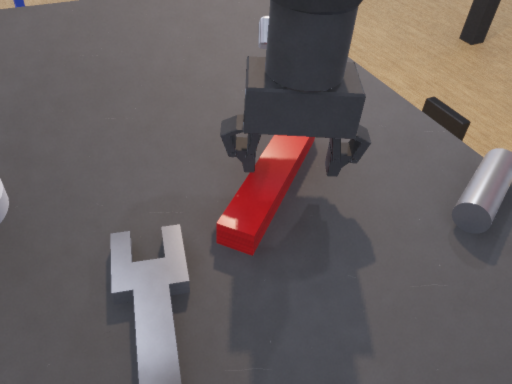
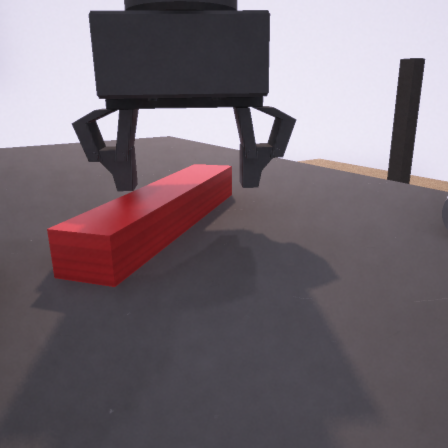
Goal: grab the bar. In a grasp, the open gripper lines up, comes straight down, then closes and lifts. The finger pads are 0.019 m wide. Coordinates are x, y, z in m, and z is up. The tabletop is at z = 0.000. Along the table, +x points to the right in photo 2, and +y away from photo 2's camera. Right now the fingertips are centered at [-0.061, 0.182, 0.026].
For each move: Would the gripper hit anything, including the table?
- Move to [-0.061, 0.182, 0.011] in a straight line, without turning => Yes.
